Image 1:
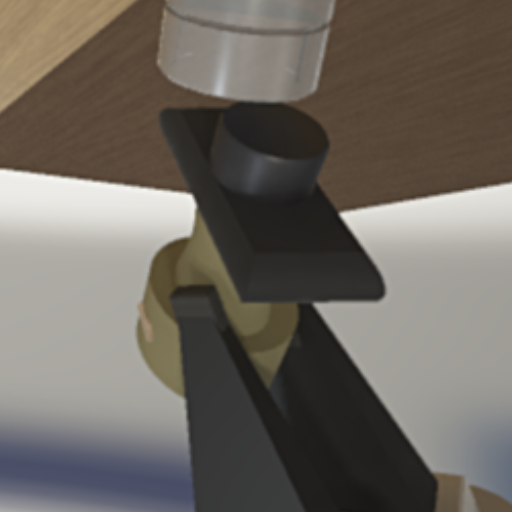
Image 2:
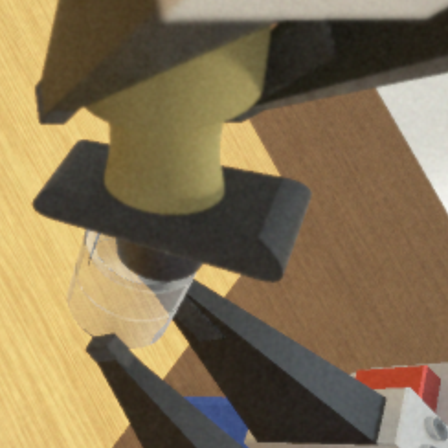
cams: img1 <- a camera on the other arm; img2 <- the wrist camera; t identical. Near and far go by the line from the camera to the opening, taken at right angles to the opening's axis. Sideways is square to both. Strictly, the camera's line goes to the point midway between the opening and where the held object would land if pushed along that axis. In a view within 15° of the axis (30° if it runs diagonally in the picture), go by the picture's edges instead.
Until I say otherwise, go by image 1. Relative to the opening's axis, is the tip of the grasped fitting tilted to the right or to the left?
right

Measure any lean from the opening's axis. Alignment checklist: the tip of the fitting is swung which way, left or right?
right

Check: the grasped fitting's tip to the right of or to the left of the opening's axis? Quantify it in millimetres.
right, 7 mm

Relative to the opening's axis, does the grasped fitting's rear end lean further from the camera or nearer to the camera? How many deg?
further, 13°

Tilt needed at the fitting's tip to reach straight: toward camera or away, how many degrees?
Away, 13°

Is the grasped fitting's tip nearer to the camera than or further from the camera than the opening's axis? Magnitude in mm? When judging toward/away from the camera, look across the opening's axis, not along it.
nearer, 1 mm

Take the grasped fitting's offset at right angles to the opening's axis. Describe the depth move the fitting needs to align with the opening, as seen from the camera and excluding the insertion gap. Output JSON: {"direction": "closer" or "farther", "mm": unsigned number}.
{"direction": "farther", "mm": 1}
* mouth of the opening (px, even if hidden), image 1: x=233, y=74
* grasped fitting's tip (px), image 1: x=274, y=127
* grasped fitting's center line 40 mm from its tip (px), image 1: x=221, y=289
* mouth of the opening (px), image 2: x=139, y=247
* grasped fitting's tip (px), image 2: x=159, y=252
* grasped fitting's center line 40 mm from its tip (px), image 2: x=164, y=83
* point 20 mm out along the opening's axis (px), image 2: x=165, y=183
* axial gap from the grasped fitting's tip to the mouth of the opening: 8 mm
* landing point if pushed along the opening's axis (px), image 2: x=149, y=274
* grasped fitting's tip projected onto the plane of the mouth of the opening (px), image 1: x=282, y=84
